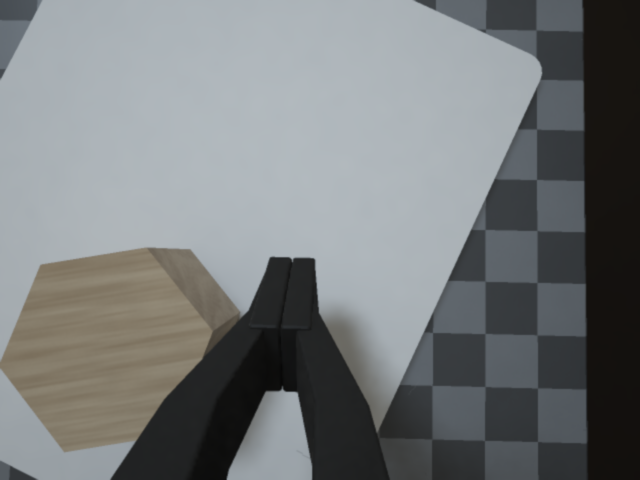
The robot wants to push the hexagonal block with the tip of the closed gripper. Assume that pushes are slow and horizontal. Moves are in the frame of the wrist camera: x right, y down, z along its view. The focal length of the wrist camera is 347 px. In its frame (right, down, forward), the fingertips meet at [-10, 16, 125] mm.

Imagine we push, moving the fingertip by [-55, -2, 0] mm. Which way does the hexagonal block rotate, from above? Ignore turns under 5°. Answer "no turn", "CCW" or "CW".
CCW
